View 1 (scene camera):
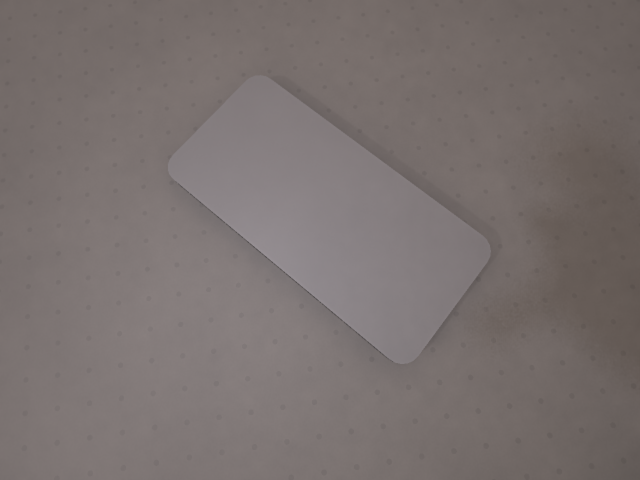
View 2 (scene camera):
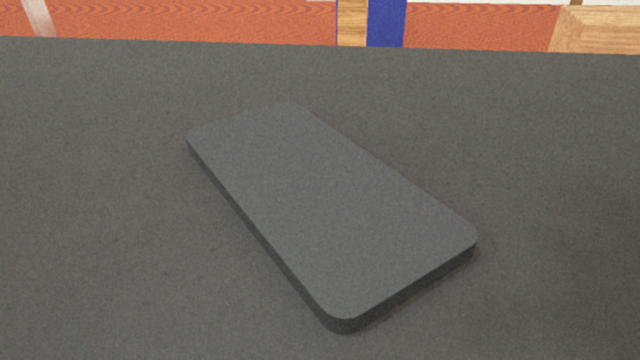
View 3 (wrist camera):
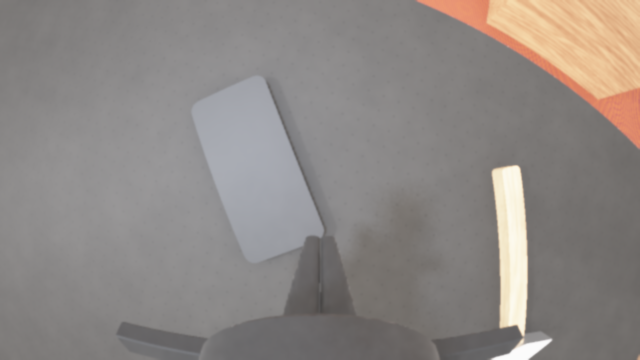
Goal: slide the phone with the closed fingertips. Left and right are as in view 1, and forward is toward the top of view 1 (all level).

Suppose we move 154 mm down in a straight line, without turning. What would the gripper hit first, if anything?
The phone
